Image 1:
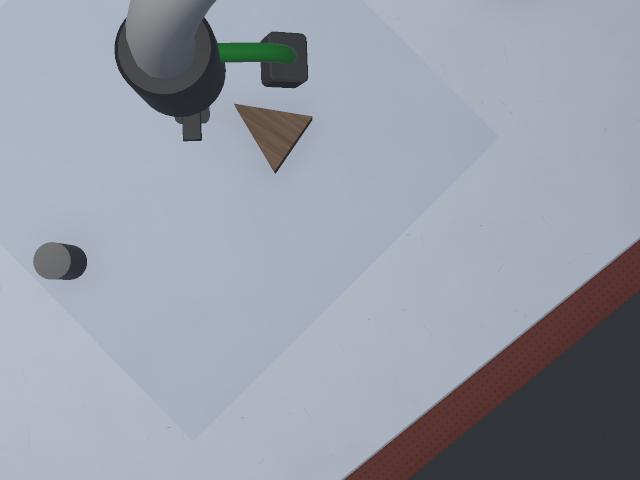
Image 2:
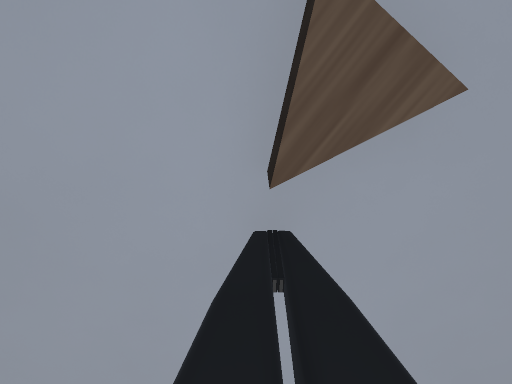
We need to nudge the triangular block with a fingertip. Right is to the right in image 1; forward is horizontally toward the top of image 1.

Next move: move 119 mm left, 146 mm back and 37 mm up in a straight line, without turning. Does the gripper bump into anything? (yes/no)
yes
